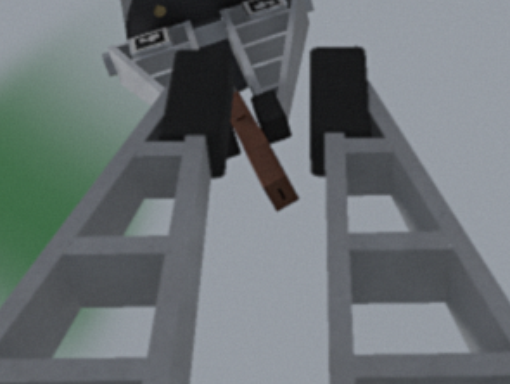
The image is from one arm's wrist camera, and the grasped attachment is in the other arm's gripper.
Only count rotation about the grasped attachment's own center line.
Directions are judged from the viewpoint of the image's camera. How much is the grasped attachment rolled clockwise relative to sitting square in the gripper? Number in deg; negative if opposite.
-9
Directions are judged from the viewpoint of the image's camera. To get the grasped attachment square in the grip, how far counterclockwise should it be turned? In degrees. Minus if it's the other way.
-9
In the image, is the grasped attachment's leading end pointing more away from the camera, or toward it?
Toward
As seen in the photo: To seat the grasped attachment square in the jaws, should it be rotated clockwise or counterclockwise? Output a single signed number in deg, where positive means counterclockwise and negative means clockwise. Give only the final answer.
-9
